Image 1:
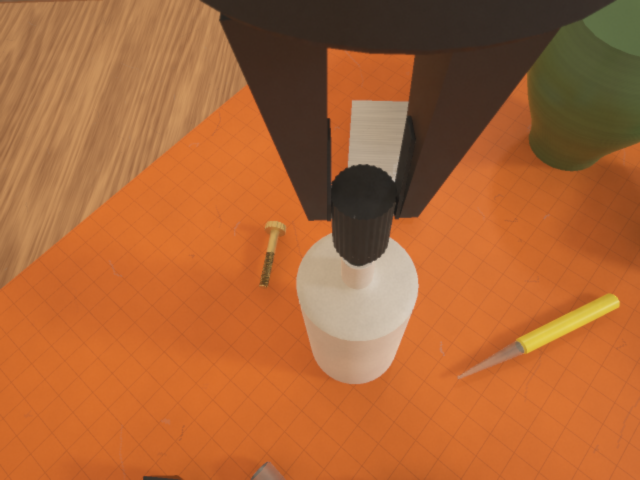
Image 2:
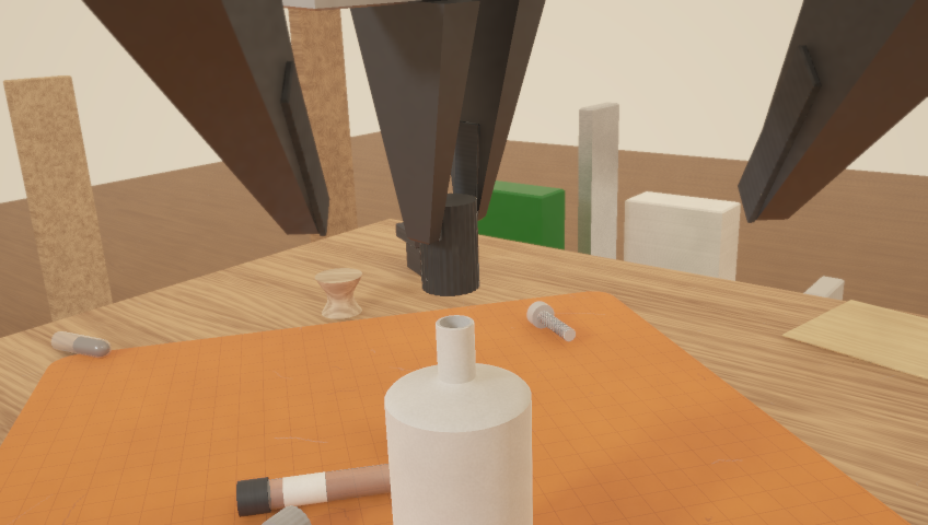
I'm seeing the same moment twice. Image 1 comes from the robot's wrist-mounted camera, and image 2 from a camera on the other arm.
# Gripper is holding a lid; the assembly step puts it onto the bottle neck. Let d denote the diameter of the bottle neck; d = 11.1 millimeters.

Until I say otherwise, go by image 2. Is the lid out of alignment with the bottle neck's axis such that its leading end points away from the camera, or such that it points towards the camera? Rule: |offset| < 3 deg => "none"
none
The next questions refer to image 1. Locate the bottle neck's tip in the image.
[358, 253]
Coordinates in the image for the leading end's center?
[360, 238]
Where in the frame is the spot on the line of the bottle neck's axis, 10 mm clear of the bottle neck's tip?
[359, 238]
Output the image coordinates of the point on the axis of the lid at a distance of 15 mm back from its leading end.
[362, 212]
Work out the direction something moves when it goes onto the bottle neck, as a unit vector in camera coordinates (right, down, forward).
[0.05, 0.46, 0.89]
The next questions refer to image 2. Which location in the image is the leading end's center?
[450, 286]
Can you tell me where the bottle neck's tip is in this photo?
[454, 321]
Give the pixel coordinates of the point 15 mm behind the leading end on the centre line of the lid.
[448, 235]
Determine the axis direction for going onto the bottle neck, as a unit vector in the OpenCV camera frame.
[0.04, 0.95, 0.30]
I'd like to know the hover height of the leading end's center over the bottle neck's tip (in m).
0.0108
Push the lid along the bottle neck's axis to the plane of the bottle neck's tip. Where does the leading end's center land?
[452, 321]
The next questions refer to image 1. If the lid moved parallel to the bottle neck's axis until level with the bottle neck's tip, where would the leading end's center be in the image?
[359, 254]
